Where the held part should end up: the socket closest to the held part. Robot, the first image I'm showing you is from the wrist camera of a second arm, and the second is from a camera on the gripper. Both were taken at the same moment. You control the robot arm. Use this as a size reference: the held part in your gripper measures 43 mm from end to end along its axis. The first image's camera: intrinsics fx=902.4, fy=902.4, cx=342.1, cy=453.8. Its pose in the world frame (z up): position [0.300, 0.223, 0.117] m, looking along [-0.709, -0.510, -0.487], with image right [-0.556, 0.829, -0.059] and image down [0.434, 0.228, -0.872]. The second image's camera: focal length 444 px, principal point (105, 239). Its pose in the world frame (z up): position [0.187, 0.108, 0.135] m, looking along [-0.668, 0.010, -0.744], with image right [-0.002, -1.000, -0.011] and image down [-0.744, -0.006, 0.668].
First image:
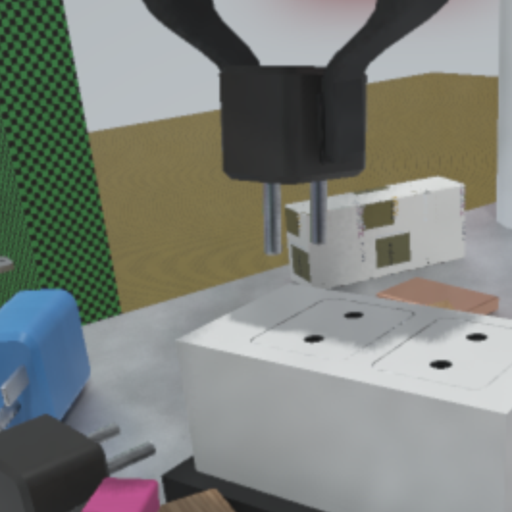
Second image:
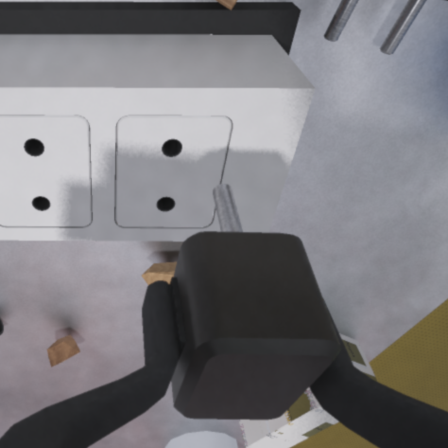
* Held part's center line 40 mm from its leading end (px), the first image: (294, 81)
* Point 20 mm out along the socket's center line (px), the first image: (329, 253)
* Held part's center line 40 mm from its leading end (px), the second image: (245, 373)
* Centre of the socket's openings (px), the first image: (334, 326)
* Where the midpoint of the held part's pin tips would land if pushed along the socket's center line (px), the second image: (200, 170)
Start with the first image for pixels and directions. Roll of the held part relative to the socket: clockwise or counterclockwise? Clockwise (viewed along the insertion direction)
Clockwise
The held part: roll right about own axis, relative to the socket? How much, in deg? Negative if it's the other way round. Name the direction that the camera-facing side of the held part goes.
-2
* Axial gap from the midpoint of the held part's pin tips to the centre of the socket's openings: 20.8 mm
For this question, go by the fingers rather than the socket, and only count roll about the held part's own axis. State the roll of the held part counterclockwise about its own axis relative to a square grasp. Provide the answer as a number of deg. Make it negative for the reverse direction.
4
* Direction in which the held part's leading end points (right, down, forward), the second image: [0.01, -0.76, 0.65]
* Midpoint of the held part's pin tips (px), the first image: (296, 248)
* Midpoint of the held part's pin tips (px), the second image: (213, 217)
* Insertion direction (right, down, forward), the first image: [0.06, 0.87, 0.49]
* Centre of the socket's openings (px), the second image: (168, 177)
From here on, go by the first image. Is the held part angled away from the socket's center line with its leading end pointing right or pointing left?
Left
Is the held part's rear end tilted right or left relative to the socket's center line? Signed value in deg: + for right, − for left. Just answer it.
4
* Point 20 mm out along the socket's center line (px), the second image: (176, 222)
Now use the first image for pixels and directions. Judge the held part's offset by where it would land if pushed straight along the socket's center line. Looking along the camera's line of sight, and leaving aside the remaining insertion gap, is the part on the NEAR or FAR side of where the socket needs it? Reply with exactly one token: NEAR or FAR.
FAR
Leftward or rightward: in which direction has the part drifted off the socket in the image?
Leftward
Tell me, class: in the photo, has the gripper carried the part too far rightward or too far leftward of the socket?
It has carried it too far leftward.
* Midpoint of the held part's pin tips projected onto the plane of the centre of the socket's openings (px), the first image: (302, 324)
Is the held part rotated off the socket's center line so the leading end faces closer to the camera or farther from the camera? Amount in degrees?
Closer, 6°
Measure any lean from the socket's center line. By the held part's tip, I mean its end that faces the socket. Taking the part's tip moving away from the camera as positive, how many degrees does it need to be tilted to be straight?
6°
